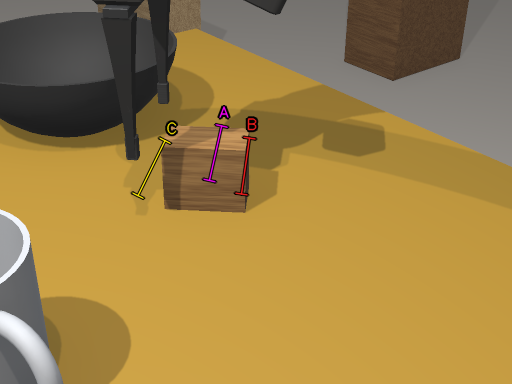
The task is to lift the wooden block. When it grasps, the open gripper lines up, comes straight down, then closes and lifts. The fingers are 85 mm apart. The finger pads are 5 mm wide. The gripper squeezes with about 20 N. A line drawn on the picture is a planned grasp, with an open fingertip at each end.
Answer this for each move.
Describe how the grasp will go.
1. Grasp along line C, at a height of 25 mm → The fingers miss it, and close on air.
